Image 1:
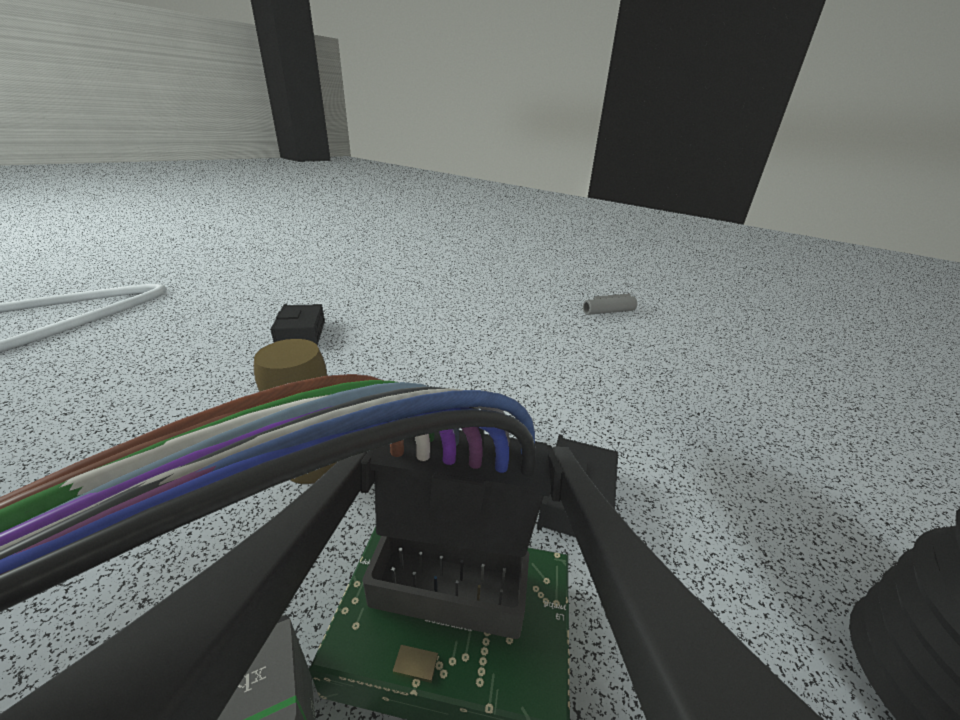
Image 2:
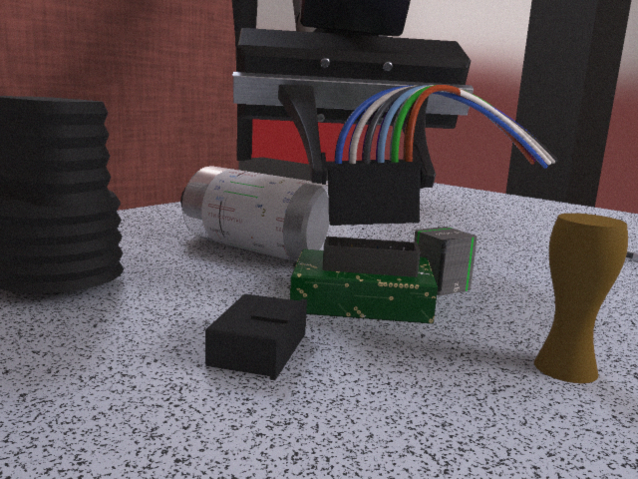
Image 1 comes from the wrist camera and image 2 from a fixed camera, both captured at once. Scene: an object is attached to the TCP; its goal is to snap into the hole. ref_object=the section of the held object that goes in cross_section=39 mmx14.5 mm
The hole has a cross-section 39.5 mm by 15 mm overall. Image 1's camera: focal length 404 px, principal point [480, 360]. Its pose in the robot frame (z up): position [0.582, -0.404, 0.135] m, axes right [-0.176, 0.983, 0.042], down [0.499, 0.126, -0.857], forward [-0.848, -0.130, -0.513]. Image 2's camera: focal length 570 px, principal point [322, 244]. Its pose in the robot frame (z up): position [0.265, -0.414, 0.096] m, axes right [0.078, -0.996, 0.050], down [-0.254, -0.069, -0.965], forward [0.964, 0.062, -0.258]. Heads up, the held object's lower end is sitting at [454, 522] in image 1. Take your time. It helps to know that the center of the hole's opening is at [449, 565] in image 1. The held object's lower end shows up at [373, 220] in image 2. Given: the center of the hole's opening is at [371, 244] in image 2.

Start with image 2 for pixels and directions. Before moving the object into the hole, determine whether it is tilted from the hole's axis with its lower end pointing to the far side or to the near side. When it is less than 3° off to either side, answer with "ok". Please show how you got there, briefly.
If it were straight, the object would be seen about 78° from end-on
It's seen about 78° from end-on
Its top leans 78 - 78 = 0°
=> ok
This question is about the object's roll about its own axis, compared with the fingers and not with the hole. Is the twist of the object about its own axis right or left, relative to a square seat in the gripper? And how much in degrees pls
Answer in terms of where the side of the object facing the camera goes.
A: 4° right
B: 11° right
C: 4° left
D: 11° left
C
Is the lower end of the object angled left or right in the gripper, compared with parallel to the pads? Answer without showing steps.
right
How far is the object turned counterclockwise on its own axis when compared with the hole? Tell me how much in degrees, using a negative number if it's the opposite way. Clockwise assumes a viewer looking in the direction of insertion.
5
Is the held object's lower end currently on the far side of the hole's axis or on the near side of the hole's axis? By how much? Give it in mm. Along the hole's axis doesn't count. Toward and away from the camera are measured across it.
5.0 mm to the near side
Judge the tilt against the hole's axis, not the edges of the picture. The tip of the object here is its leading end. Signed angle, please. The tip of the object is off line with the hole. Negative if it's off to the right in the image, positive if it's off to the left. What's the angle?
-5°
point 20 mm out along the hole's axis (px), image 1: [449, 517]
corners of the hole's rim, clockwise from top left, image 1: [390, 529], [523, 554], [518, 608], [369, 578]
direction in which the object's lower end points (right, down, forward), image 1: [-0.12, 0.84, 0.53]
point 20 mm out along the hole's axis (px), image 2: [374, 200]
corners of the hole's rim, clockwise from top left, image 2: [329, 237], [413, 242], [416, 251], [327, 245]
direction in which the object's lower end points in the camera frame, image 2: [0.03, 0.97, 0.25]
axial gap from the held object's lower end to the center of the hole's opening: 11.9 mm
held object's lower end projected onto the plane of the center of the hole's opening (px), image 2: [371, 246]
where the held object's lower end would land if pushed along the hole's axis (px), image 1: [453, 549]
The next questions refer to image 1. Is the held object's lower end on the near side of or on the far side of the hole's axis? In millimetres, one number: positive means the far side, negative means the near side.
4.8
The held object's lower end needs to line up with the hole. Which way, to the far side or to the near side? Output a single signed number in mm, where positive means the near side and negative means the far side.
4.8
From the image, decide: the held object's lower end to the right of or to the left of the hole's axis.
right
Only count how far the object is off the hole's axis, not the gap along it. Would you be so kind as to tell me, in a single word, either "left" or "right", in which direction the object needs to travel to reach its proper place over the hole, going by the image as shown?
left
